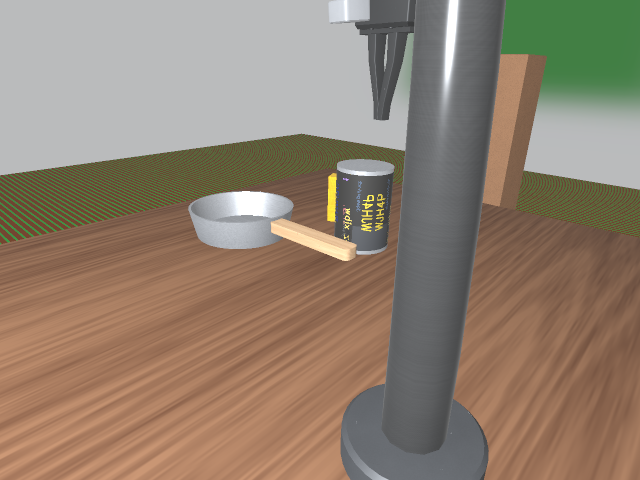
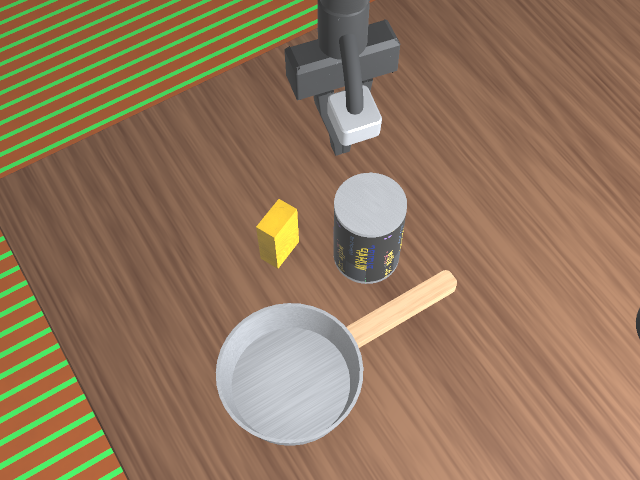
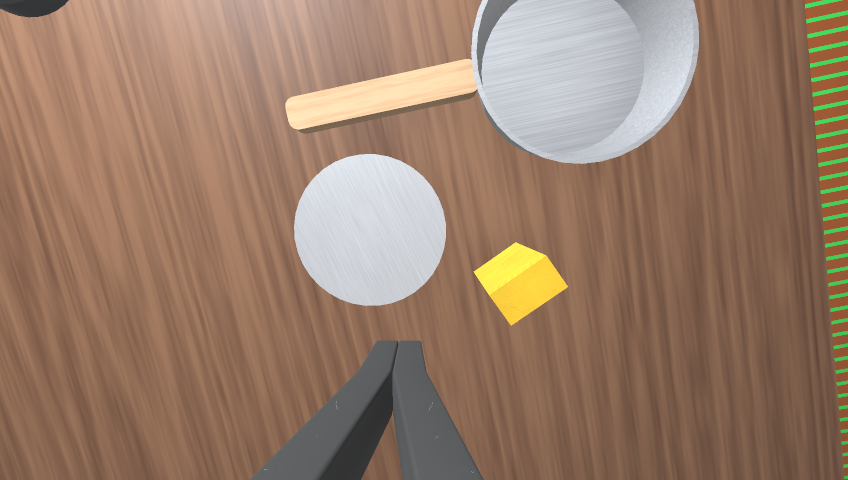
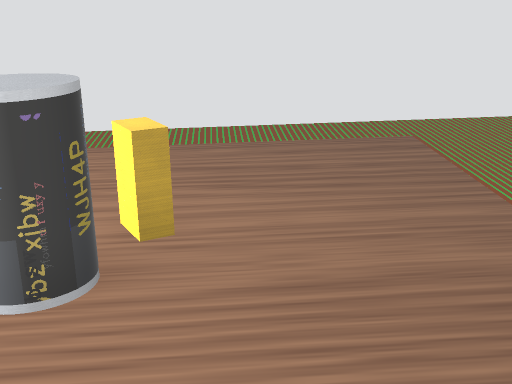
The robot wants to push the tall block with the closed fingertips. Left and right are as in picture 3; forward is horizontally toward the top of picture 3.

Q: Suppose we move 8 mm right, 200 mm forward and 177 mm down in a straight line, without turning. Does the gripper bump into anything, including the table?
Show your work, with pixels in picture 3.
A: Path of the gripper's tip: (398, 360) to (426, 19)
Height above the table: 163 mm to -14 mm
After 81 mm, a finger hits the can at (412, 174).
Answer: Yes
